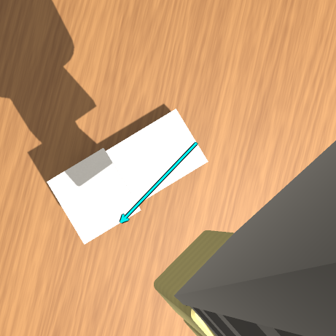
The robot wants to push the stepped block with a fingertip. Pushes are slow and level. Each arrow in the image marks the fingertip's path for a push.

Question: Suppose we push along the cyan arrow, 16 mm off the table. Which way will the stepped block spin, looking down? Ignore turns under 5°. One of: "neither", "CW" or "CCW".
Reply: CW
